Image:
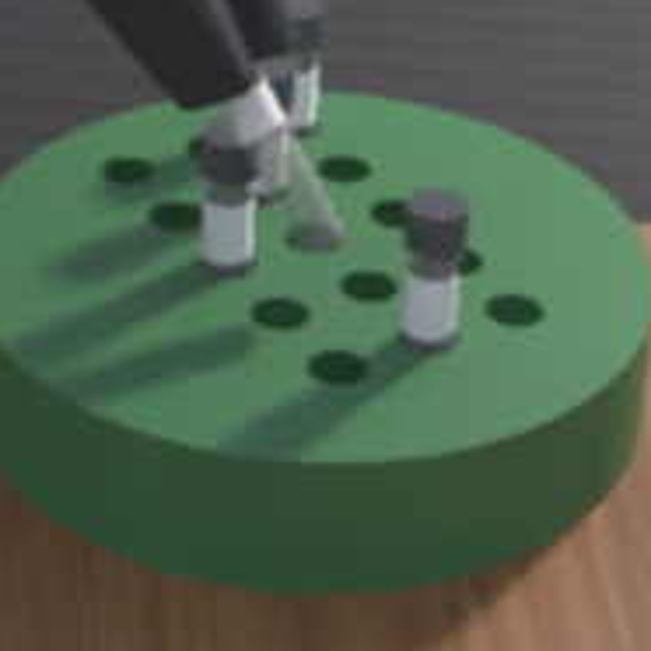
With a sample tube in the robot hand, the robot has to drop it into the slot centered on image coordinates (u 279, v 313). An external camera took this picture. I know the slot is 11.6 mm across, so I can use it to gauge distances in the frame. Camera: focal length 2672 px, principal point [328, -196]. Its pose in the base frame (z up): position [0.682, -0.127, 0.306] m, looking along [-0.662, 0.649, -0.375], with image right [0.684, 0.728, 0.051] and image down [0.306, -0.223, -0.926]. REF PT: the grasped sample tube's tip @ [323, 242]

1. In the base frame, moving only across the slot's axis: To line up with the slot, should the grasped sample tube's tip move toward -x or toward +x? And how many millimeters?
-x, 1 mm

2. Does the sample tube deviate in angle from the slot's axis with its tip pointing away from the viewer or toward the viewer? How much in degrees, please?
toward, 10°

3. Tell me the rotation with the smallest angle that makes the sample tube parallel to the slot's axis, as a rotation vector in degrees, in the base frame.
[-16, 28, 0]

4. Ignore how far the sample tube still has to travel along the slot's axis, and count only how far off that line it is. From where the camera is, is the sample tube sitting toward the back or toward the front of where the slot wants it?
back

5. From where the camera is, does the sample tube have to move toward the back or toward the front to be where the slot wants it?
front

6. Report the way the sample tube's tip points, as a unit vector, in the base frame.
[0.46, 0.26, -0.85]

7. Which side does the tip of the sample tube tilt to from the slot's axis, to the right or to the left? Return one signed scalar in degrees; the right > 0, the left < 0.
+30

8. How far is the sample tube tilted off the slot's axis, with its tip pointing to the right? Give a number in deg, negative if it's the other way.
+30

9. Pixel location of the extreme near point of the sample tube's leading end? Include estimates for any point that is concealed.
[321, 252]

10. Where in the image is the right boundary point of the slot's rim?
[310, 315]

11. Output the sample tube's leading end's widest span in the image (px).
45 px

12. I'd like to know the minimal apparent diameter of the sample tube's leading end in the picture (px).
14 px

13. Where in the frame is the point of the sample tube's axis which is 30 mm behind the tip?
[250, 107]

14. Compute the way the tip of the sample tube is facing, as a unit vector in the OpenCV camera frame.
[0.46, 0.87, 0.18]

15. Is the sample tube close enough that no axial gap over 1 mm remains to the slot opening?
no

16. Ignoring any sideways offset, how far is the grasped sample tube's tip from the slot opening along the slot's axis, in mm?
12 mm

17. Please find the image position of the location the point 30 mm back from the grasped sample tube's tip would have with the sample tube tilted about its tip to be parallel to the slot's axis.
[332, 102]

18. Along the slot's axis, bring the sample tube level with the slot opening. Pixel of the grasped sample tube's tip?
[320, 299]

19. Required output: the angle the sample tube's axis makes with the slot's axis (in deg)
32°
